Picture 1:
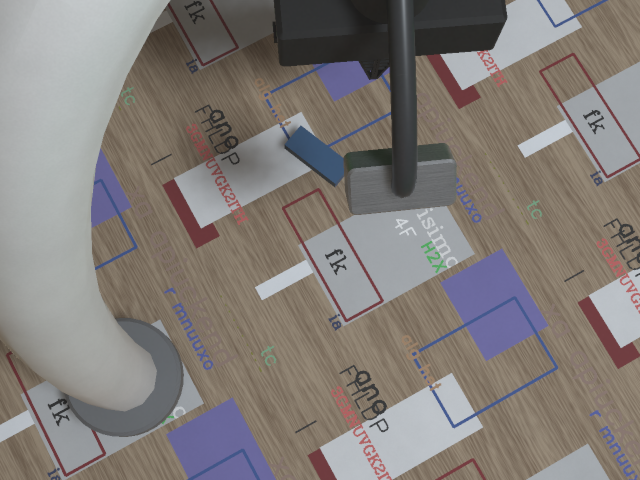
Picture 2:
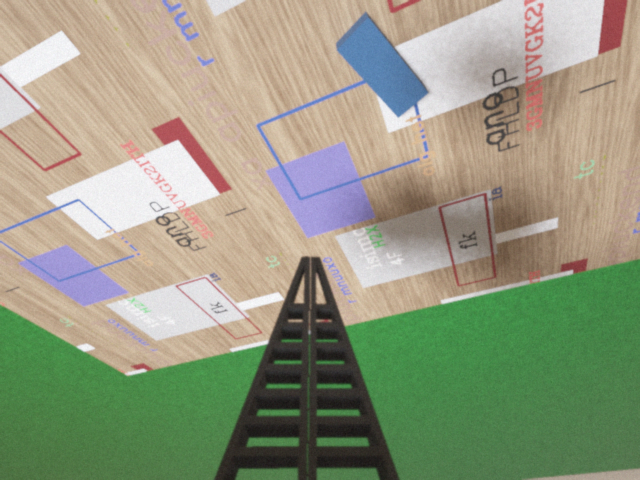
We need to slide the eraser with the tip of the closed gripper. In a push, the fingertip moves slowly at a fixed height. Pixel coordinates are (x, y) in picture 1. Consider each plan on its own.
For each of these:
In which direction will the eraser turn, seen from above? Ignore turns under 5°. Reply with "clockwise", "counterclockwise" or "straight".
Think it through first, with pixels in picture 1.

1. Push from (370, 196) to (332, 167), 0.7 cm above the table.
Center of mass: (317, 156)
The line of the push goes through the center of mass.
That leaves almost no lever to turn it.
Answer: straight

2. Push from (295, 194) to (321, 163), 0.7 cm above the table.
Center of mass: (317, 156)
Looking along the push, its line passes 0.6 cm right of the center of mass.
Pushing on the right turns it counterclockwise.
Answer: counterclockwise

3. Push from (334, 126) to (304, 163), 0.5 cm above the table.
Center of mass: (317, 156)
Looking along the push, its line passes 0.5 cm right of the center of mass.
Pushing on the right turns it counterclockwise.
Answer: counterclockwise
